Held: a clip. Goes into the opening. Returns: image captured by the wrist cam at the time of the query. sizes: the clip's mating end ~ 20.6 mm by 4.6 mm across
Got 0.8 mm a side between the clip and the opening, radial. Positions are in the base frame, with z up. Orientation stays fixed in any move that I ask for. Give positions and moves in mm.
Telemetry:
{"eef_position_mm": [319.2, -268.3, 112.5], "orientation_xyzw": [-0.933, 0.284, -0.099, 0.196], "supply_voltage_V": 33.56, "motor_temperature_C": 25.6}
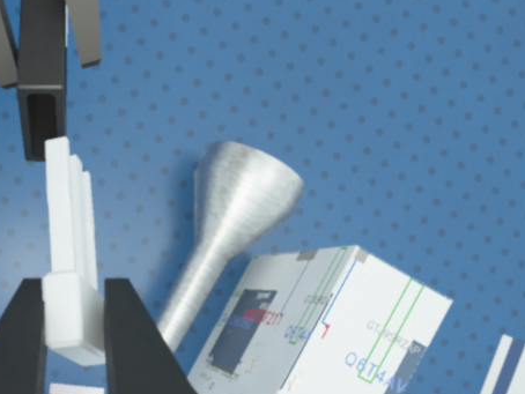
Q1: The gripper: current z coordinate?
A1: 112.5 mm

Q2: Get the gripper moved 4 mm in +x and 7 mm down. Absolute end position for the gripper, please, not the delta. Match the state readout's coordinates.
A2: [323.2, -268.3, 105.5]
